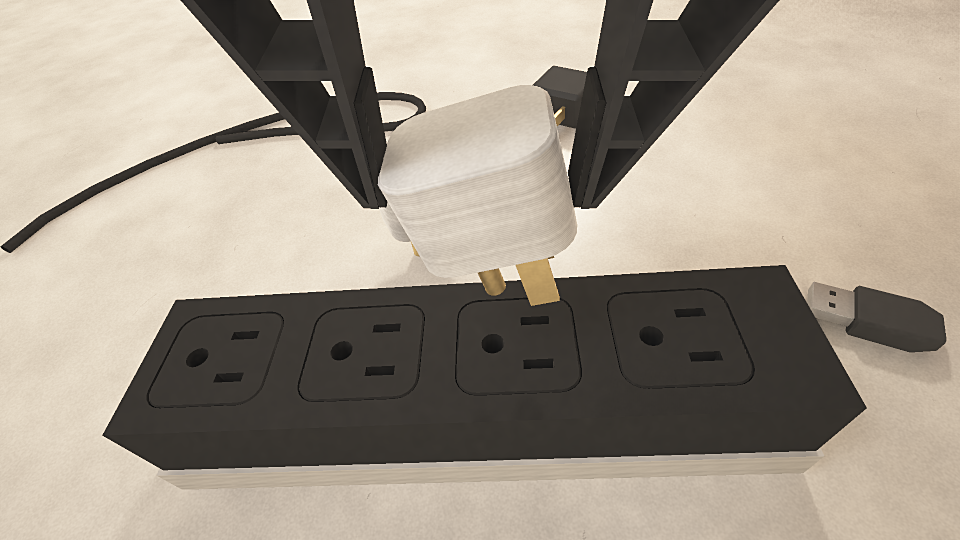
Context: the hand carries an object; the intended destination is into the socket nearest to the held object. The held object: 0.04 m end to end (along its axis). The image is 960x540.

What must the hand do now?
Tilt the object's upper end 12 degrees right, pivoting on its tip. Move the object 2.0 mm left and 4.3 mm towards the camera. Then push it straight in.
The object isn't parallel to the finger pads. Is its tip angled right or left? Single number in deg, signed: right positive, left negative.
+18
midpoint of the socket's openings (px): (516, 342)
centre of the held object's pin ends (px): (521, 283)
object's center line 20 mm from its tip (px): (496, 221)
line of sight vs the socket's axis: 33 degrees
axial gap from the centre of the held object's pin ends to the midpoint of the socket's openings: 17.8 mm
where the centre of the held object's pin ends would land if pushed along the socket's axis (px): (523, 327)
